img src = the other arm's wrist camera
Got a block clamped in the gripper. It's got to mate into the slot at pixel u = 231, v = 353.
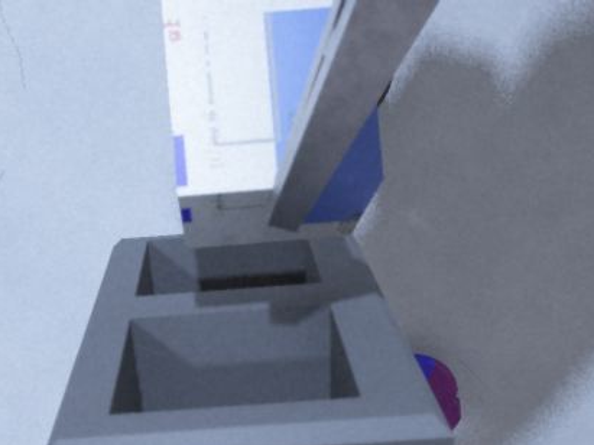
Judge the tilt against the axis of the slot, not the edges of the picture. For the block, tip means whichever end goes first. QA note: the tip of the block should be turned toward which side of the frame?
Left

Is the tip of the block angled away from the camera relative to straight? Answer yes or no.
no

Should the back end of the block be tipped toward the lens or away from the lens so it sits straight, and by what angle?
Toward the lens, 32°

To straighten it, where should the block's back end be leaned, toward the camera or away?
It should be leaned toward the camera.

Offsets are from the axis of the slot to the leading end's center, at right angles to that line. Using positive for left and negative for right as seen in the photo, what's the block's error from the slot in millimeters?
-7.8 mm

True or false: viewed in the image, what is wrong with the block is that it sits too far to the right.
True

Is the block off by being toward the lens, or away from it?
Away from the lens, 18.2 mm.

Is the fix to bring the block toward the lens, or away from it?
Toward the lens, 18.2 mm.

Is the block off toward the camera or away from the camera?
away from the camera
